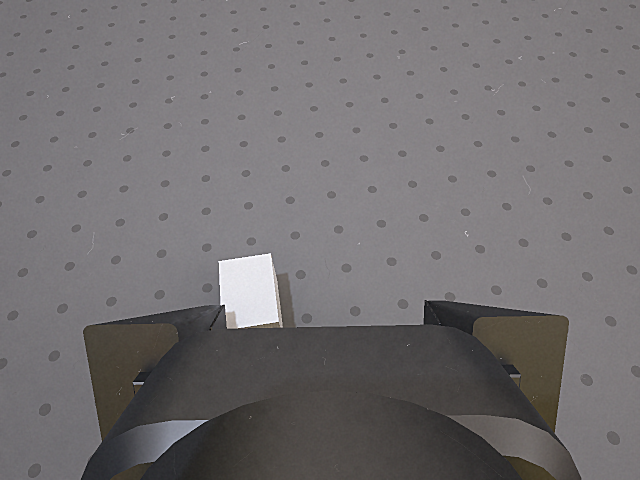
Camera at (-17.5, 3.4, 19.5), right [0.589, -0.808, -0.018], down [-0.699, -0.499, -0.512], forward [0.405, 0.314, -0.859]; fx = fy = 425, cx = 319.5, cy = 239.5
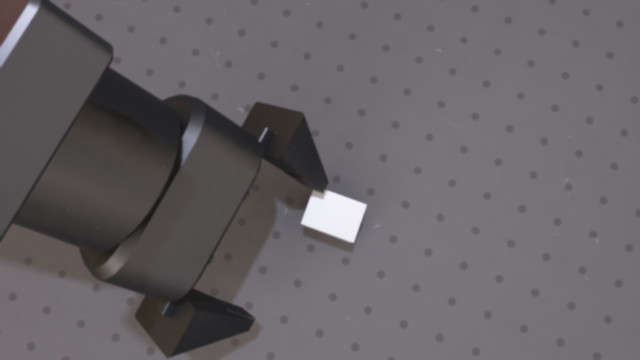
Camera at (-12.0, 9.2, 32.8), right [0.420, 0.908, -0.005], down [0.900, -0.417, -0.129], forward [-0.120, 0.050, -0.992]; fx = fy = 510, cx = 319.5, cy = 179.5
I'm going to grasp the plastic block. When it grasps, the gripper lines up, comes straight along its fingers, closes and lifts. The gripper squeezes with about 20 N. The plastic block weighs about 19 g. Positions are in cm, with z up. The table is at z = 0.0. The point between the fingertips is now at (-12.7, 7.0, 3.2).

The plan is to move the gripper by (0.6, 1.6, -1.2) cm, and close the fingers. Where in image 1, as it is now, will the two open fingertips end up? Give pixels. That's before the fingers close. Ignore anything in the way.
(213, 300) and (391, 296)

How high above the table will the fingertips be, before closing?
2.0 cm

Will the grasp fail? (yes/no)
no
